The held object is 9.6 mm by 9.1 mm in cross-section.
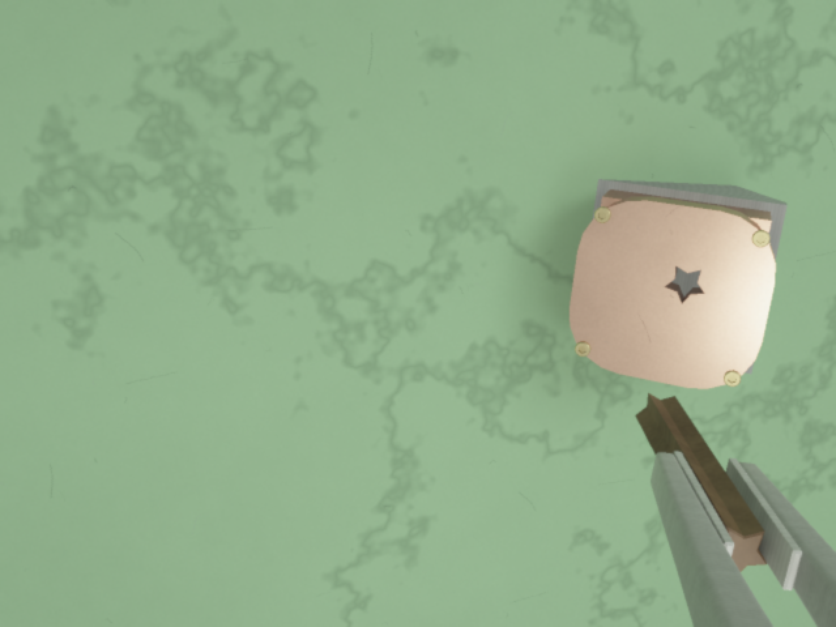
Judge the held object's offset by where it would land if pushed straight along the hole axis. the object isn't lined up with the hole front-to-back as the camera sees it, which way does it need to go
forward, toward the camera

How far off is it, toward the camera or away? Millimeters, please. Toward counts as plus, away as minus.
-14.7 mm

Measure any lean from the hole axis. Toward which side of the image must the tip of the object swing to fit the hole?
Right

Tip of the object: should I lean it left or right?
Right.

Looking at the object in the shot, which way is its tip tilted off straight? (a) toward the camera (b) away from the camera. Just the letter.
b

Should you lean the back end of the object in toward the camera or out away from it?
away
